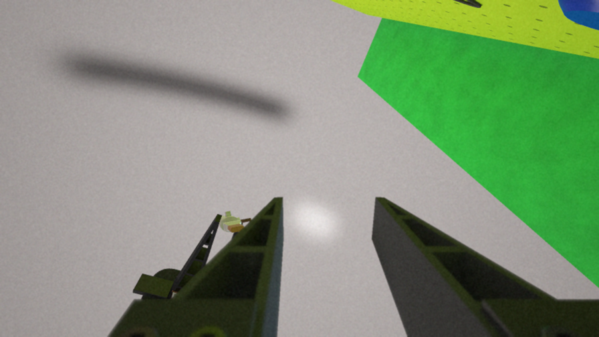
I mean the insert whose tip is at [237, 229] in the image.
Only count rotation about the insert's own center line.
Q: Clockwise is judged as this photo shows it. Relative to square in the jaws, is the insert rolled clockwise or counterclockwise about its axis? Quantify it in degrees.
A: counterclockwise, 26°

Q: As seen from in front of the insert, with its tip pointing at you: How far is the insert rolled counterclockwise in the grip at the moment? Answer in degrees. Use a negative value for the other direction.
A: 26
